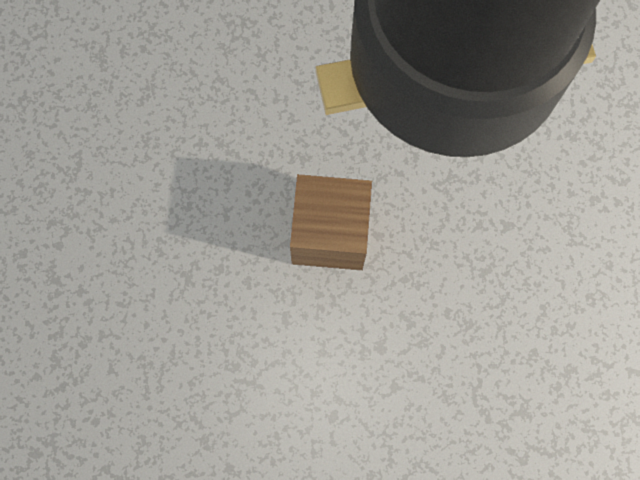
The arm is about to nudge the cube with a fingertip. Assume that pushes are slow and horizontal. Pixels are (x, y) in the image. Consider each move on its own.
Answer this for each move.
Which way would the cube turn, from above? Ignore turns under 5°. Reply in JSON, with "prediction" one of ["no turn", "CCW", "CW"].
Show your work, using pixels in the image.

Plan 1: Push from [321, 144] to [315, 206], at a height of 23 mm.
Center of mass: [330, 223]
Looking along the push, its line passes 10 mm right of the center of mass.
Pushing on the right turns it counterclockwise.
Answer: {"prediction": "CCW"}

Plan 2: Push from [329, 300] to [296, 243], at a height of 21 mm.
Center of mass: [330, 223]
Looking along the push, its line passes 24 mm left of the center of mass.
Pushing on the left turns it clockwise.
Answer: {"prediction": "CW"}

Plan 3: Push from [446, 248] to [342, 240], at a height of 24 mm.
Center of mass: [330, 223]
Looking along the push, its line passes 11 mm left of the center of mass.
Pushing on the left turns it clockwise.
Answer: {"prediction": "CW"}
